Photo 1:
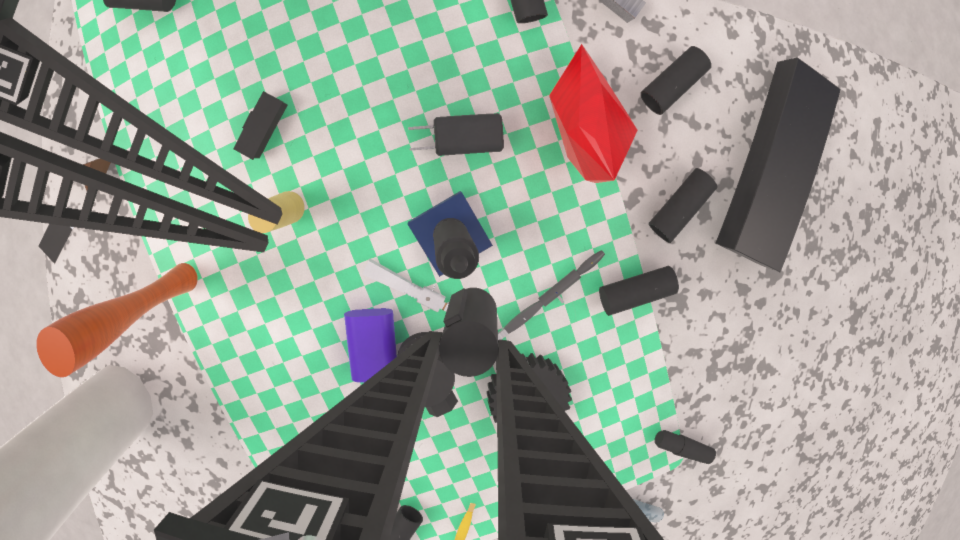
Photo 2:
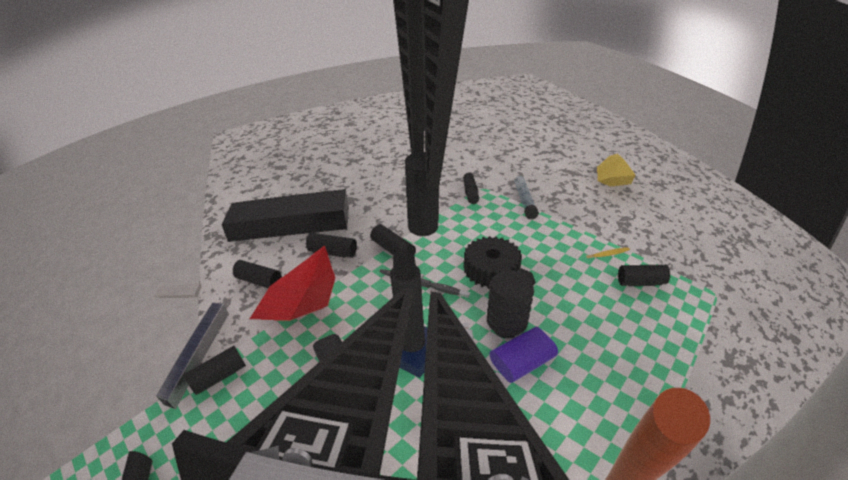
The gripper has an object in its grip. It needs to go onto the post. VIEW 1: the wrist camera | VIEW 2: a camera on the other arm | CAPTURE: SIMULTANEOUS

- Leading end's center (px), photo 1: (473, 310)
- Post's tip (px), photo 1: (460, 267)
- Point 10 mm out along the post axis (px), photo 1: (462, 272)
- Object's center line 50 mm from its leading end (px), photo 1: (468, 348)
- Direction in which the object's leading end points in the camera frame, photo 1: [0.03, -0.19, 0.98]
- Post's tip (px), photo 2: (402, 246)
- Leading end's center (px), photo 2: (423, 226)
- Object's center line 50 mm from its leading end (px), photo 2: (422, 162)
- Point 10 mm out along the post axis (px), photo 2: (401, 233)
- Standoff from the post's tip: 6.0 mm
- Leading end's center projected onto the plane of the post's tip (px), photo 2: (423, 233)
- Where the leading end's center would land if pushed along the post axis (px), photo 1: (472, 306)
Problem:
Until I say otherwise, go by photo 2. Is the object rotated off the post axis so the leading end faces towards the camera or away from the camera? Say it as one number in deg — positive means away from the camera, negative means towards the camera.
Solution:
+7
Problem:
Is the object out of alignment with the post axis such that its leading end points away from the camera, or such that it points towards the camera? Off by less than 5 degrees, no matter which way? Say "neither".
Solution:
Away
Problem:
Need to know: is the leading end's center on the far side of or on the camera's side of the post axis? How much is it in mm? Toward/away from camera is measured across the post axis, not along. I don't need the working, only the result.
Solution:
Far side, 11.7 mm
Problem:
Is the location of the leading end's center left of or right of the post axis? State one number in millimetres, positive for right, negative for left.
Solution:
+14.1
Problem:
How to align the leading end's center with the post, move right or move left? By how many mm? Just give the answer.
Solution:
Left, 14.1 mm
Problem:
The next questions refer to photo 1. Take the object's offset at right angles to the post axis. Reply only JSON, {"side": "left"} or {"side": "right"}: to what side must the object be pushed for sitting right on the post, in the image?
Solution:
{"side": "left"}
